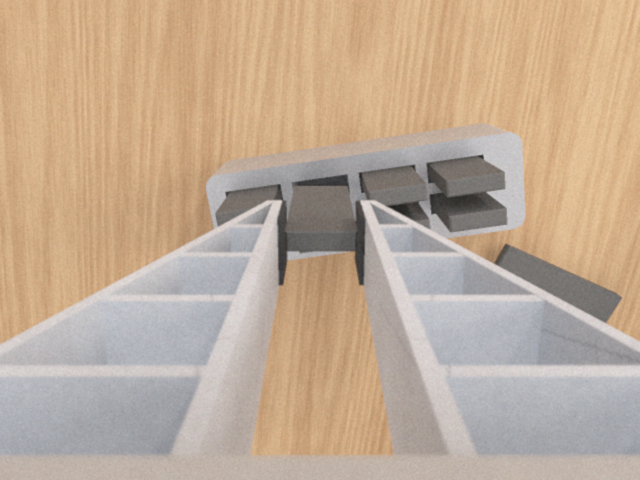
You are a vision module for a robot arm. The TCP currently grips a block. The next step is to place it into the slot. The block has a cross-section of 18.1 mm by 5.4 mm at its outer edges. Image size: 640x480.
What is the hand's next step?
Twist the block 8° counterclockwise, as seen from its tail end. Then push it straight in.
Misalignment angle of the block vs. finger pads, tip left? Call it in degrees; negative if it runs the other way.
0
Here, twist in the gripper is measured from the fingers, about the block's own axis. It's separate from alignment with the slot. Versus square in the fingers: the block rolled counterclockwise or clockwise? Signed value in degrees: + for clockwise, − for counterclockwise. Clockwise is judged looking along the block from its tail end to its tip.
0
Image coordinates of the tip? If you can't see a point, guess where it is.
[320, 193]
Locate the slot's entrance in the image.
[320, 188]
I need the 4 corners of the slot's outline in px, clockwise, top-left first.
[291, 182], [347, 174], [350, 194], [294, 202]
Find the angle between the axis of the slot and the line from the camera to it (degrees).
12°
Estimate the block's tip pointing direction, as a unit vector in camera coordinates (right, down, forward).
[0.00, -0.29, 0.96]
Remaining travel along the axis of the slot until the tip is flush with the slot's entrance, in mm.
Hard to tell when looking along the axis: probably 4 to 26 mm. A side view would help.
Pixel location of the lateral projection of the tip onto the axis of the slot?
[320, 193]
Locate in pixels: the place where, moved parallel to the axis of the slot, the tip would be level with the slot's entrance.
[320, 188]
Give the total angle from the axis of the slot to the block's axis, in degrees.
0°
